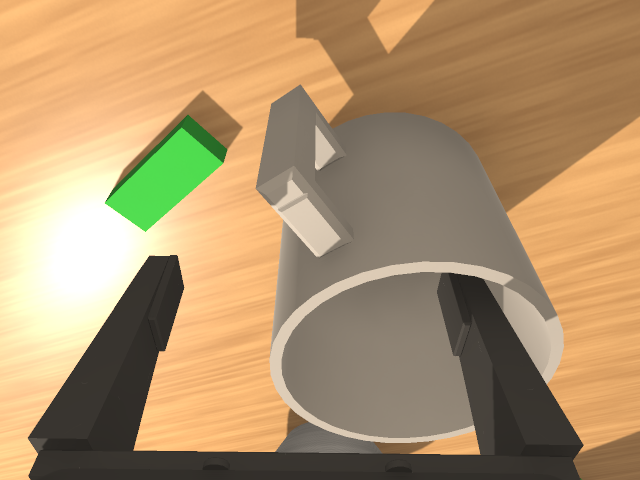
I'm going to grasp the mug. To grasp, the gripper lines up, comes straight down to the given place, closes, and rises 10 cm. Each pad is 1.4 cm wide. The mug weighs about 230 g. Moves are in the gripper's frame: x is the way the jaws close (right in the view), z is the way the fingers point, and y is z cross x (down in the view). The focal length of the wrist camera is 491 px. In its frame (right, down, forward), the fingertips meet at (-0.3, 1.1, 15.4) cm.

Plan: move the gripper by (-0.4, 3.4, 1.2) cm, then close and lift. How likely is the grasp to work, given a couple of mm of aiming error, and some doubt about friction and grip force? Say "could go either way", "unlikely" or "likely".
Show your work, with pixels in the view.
Open fingertips: (191, 315) and (407, 319)
Their height above the table: 5.1 cm
Way in: clear.
The fingers overlap it by 3.5 cm from their tips.
Width at the pads: 0.9 cm
Once gripped, the pads press on it head-on.
Weight: about 230 g
Center of mass: (386, 249), 4.1 cm horizontally from the middle of where it's gripped
The pads can hold that.
Answer: likely
